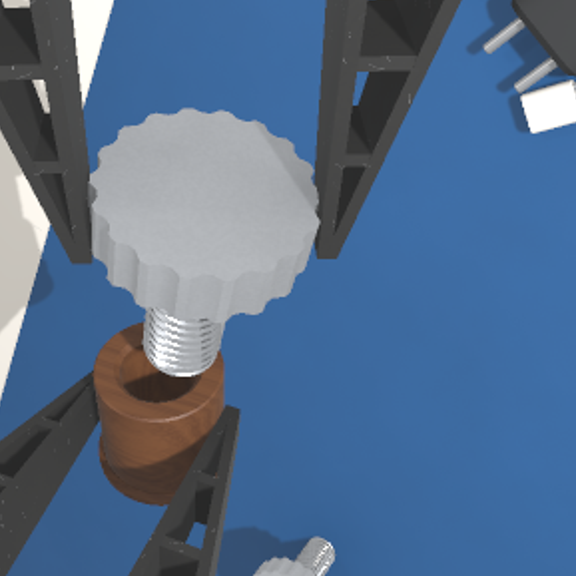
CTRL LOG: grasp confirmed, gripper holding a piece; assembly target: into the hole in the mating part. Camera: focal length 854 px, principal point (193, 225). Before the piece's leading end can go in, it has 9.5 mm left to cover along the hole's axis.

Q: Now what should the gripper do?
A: Tilt the piece's tail end 6.5° left and 9.0° away from the camera, pivoting on its leading end. Move the piece 5 mm left and 3 mm away from the camera. Then push it straight in.
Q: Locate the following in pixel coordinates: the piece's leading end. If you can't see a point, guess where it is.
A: (180, 345)
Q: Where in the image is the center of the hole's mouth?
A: (158, 366)
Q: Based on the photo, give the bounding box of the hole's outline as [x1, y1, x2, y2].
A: [119, 337, 198, 398]
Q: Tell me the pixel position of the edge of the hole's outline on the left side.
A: (118, 369)
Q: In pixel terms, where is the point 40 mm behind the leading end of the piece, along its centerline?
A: (201, 218)
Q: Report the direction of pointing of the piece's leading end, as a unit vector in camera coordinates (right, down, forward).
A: [-0.10, 0.65, 0.75]
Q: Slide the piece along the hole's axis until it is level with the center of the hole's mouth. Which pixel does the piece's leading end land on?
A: (182, 375)
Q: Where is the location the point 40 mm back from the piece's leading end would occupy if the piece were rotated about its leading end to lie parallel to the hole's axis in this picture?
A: (173, 193)
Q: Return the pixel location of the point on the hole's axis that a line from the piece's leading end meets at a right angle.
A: (156, 337)
